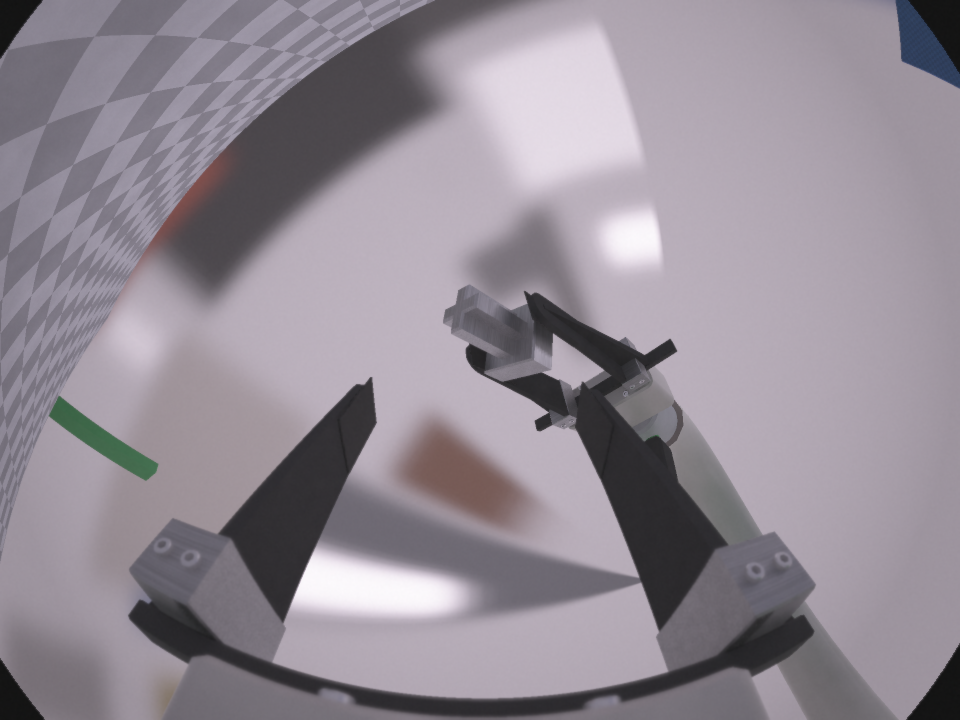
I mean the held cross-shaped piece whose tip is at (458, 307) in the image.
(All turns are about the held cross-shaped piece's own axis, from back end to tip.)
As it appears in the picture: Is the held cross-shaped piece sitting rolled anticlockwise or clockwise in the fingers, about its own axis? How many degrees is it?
Clockwise, 20 deg
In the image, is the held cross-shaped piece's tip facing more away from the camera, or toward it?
Toward
